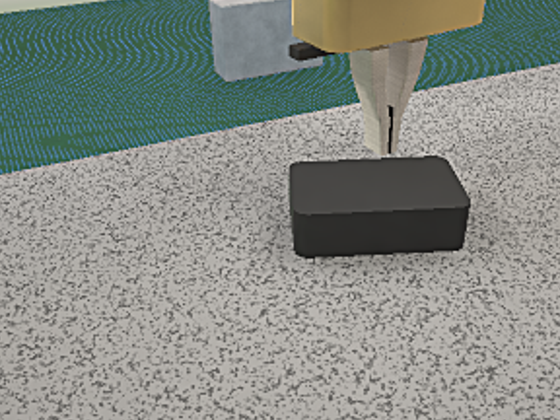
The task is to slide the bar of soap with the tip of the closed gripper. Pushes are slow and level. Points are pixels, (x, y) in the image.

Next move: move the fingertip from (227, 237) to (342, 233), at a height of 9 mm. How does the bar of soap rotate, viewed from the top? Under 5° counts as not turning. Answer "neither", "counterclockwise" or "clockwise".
counterclockwise

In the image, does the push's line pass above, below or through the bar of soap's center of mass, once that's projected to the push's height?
Below it

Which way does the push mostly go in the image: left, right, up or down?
right
